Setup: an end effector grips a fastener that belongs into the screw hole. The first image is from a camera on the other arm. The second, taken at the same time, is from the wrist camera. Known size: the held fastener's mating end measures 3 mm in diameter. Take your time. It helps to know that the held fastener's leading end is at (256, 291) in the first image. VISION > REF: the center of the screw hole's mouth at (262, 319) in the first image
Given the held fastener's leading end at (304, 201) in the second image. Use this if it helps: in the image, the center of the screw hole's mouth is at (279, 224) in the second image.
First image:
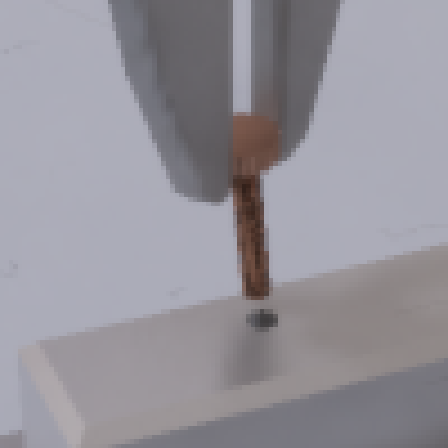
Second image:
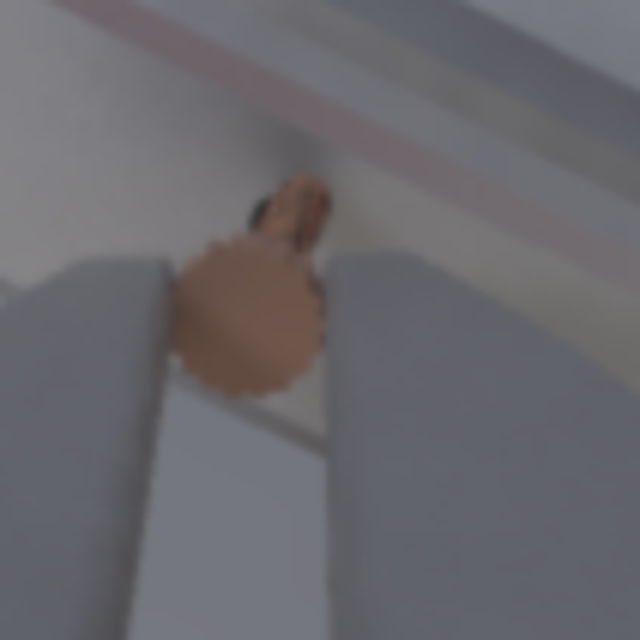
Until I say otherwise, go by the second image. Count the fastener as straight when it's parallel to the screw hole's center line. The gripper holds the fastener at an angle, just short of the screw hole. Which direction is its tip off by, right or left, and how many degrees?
Right, 7.7 degrees
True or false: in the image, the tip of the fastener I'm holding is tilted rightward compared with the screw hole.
True
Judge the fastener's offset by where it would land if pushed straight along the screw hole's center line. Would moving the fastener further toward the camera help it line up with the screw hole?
No
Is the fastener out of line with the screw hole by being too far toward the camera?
Yes
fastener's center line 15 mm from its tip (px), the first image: (245, 175)
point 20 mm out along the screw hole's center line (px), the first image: (263, 149)
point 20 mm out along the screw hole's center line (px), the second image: (276, 345)
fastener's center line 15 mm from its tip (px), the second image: (260, 290)
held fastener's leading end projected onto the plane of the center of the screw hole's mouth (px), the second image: (304, 191)
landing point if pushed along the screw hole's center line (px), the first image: (256, 307)
